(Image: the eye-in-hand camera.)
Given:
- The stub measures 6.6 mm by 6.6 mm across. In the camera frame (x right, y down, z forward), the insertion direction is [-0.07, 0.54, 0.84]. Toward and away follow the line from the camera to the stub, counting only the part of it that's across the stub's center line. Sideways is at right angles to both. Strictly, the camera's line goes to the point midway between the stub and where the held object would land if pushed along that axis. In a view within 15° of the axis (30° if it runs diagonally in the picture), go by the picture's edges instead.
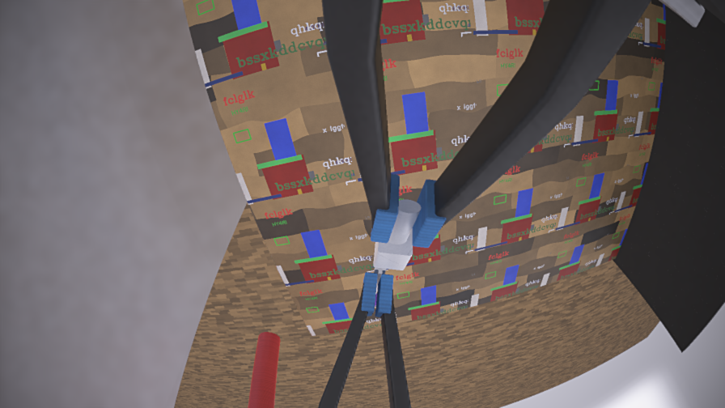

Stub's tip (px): (380, 268)
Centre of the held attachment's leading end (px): (389, 254)
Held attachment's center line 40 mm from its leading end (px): (404, 216)
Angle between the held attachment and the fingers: 0 degrees
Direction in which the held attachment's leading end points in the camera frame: [-0.08, 0.54, 0.84]
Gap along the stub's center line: 23.8 mm
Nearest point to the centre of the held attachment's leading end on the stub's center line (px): (386, 252)
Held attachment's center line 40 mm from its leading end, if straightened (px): (404, 216)

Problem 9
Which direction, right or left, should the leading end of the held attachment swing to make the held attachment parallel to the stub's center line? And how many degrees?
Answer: 0 degrees

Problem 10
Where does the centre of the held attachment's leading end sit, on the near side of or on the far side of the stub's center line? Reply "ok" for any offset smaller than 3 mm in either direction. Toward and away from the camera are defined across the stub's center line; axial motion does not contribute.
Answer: ok

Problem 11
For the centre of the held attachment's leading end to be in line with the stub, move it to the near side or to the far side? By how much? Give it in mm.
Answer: Far side, 0.7 mm

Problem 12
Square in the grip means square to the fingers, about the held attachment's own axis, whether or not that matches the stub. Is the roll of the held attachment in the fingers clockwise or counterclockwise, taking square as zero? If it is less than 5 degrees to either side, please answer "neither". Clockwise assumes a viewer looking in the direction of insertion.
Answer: neither

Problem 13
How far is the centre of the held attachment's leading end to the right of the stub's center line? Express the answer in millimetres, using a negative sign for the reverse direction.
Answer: +2.0

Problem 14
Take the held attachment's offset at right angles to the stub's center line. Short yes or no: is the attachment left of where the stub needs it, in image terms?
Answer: No
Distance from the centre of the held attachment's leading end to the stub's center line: 2.1 mm
